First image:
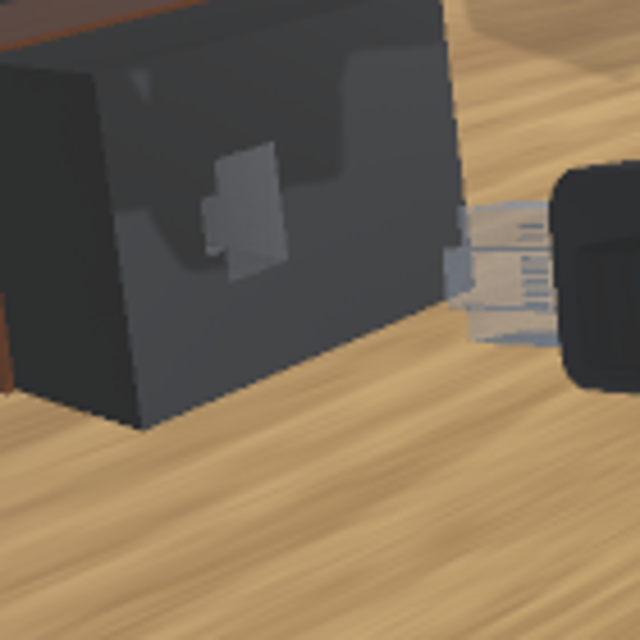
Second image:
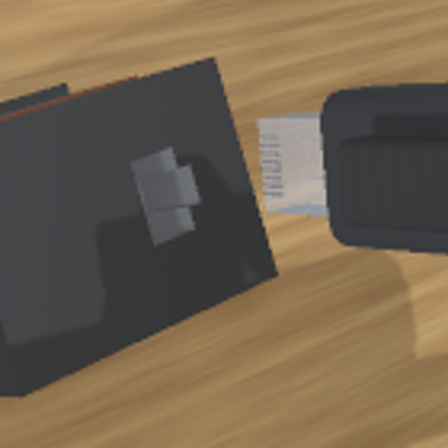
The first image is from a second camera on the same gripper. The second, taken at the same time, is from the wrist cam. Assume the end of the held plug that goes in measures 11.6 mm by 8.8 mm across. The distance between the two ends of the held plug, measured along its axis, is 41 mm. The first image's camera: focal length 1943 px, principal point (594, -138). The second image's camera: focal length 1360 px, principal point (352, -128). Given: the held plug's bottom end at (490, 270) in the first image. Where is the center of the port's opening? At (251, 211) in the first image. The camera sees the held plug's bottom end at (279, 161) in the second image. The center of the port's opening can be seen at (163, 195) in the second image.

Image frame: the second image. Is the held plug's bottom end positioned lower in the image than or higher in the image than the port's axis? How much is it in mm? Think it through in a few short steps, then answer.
Tip at (279, 161), port at (163, 195)
Gap along the axis ≈ 32.0 mm
Pushed straight in, it lands at (148, 184)
Its miss has a component of 13.6 px toward the top of the picture
Scale that way ≈ 7.03 px/mm
Offset = 13.6 / 7.03 = 1.9 mm
=> 1.9 mm higher
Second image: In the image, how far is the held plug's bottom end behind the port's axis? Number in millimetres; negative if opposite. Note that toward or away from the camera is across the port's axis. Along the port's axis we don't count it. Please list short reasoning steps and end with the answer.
The second image: tip at (279, 161), port at (163, 195)
The first image: tip at (490, 270), port at (251, 211)
Let g be the gap along the axis, d the offset away from the second image's camera, and s the offset downward in the second image
s ≈ -1.9 mm
In the second image it looks 15.1 mm out along the axis: 0.53 g + 0.85 d + 0.01 s = 15.1
In the first image it looks 21.8 mm out along the axis: 0.62 g - 0.76 d - 0.19 s = 21.8
Solving: g = 32.0 mm, d = -2.1 mm
=> -2.1
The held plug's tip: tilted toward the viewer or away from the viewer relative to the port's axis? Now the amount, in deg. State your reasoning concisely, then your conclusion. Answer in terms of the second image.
If it were straight, the held plug would be seen about 37° from end-on
It's seen about 41° from end-on
Its rear end leans 41 - 37 = 4° away from the viewer, so its tip points toward the viewer
=> 4 degrees toward
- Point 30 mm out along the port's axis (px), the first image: (458, 248)
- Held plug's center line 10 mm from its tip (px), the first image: (566, 272)
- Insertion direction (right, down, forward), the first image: [-0.74, 0.01, 0.68]
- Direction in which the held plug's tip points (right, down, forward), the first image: [-0.69, 0.14, 0.71]
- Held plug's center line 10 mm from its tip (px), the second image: (333, 163)
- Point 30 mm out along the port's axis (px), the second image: (286, 176)
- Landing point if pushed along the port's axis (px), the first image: (268, 228)
